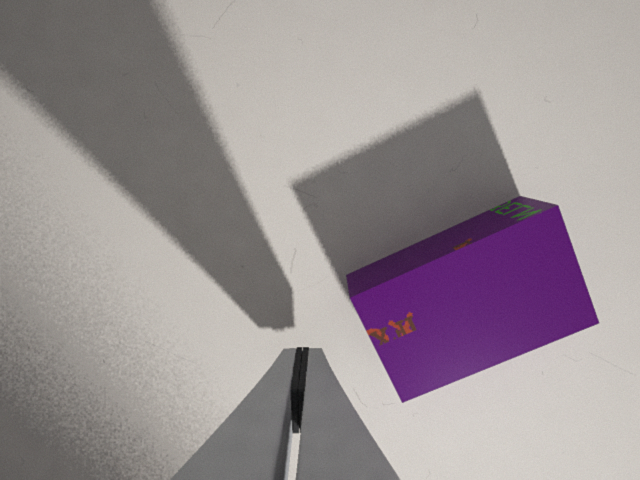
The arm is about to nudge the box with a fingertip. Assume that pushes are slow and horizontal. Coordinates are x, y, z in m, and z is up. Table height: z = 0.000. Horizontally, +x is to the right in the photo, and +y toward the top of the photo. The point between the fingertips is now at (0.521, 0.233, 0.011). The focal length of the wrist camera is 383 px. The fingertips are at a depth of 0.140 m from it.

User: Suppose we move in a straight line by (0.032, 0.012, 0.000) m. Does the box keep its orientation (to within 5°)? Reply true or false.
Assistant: true
